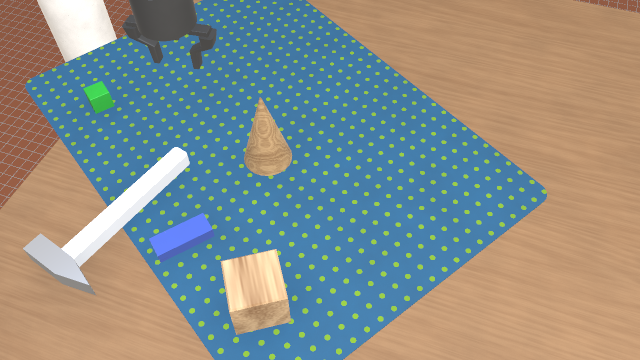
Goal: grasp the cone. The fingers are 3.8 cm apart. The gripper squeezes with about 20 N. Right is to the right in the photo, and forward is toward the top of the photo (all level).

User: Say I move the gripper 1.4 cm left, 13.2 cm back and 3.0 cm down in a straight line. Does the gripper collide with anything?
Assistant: No.
